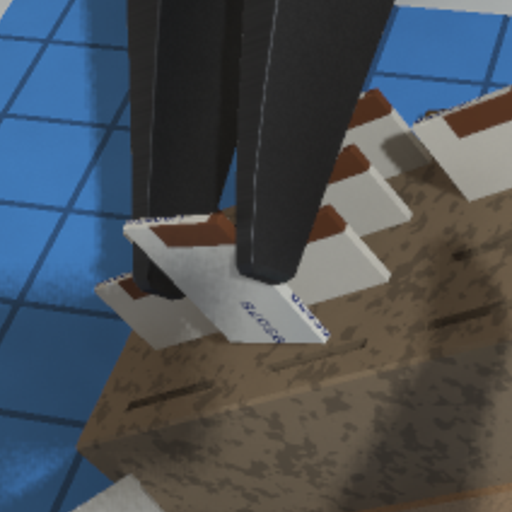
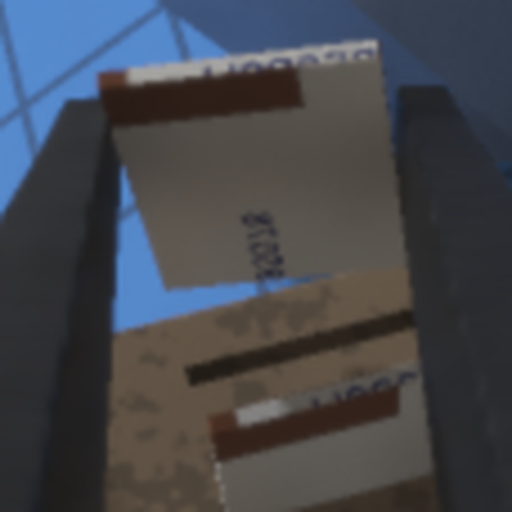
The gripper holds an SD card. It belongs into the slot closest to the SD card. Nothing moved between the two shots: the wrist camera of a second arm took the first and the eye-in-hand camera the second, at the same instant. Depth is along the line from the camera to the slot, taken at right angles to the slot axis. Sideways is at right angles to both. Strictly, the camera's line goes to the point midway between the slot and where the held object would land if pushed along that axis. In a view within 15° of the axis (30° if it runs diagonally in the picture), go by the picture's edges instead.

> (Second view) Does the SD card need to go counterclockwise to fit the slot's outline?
Yes
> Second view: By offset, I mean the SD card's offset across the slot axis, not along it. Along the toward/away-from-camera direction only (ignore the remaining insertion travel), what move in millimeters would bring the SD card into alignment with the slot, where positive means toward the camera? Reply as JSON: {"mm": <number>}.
{"mm": 3.4}
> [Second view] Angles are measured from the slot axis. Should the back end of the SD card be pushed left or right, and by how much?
Right, 4.2°
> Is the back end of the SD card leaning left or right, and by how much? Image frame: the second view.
Left, 4.2°
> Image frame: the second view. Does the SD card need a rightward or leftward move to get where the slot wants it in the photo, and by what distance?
Rightward, 0.9 mm
